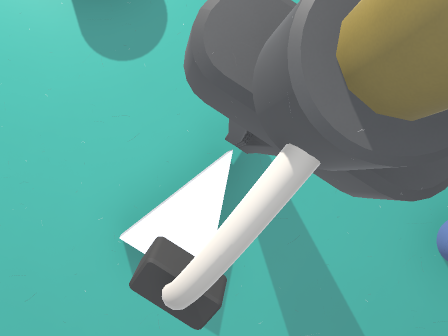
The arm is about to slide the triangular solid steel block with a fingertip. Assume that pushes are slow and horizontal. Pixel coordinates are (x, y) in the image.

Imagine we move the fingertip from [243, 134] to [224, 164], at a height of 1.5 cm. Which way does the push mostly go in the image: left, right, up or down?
down

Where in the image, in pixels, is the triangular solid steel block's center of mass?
[184, 224]

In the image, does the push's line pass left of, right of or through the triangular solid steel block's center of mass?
Through it

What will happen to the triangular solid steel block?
It slides along with almost no turn.
